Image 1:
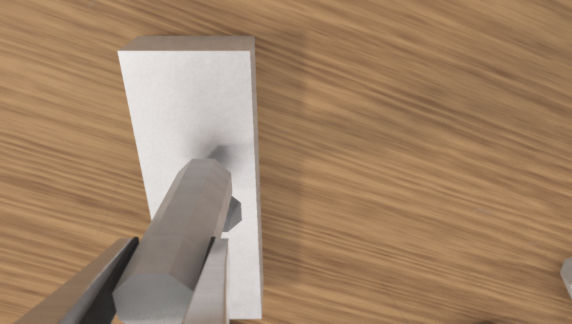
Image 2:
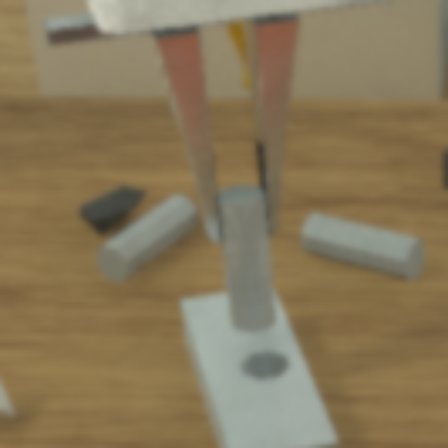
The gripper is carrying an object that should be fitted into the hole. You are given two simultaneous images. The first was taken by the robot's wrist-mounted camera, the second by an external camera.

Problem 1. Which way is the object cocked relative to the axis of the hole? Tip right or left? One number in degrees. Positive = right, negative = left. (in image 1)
2
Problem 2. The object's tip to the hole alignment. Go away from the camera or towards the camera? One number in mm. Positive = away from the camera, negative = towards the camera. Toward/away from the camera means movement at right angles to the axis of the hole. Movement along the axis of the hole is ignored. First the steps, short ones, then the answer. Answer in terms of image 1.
Image 1: tip at [205, 182], hole at [215, 211]
Image 2: tip at [253, 321], hole at [265, 365]
Let g be the gap along the axis, d the offset away from image 1's camera, and s the offset to the right in image 1
s ≈ -5.4 mm
In image 1 it looks -7.6 mm out along the axis: 0.61 g + 0.79 d + 0.02 s = -7.6
In image 2 it looks 15.9 mm out along the axis: 0.84 g - 0.54 d - 0.08 s = 15.9
Solving: g = 8.2 mm, d = -15.8 mm
Answer: 15.8
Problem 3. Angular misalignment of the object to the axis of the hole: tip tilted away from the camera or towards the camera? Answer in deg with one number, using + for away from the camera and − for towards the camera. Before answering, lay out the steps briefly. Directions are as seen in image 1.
If it were straight, the object would be seen about 34° from end-on
It's seen about 31° from end-on
Its tail end leans 34 - 31 = 3° towards the camera, so its tip points away from the camera
Answer: 3
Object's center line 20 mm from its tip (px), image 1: [190, 220]
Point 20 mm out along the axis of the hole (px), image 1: [205, 252]
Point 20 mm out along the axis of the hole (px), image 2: [261, 317]
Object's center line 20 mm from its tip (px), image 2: [248, 271]
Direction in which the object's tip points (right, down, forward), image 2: [0.07, 0.84, 0.53]
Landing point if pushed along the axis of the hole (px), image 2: [255, 341]
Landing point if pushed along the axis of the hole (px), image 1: [209, 168]
